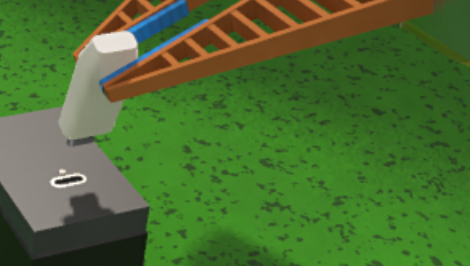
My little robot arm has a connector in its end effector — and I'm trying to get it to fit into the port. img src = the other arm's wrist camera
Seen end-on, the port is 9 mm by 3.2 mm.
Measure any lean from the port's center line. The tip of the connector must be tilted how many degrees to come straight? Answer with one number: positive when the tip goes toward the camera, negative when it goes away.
+19°
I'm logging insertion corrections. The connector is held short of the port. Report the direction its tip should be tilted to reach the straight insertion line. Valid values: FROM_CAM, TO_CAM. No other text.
TO_CAM
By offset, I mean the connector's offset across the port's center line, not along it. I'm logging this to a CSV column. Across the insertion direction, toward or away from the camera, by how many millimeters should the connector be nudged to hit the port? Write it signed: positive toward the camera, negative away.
3.9
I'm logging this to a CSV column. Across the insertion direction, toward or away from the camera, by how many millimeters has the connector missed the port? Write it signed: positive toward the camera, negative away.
-3.9
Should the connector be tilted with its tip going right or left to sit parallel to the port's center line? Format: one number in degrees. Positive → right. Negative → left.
+9
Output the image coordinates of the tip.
(80, 141)
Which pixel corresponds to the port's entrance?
(68, 180)
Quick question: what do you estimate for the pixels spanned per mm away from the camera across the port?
2.0
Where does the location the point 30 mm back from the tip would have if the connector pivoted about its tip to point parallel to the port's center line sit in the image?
(89, 42)
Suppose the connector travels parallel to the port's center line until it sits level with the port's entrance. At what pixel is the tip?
(77, 173)
